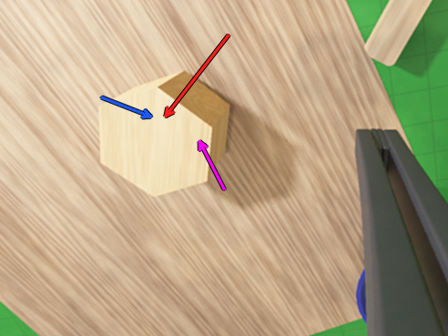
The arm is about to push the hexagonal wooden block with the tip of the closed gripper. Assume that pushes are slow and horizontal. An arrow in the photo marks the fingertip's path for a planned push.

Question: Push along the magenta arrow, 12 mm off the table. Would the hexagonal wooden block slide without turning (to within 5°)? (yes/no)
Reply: no
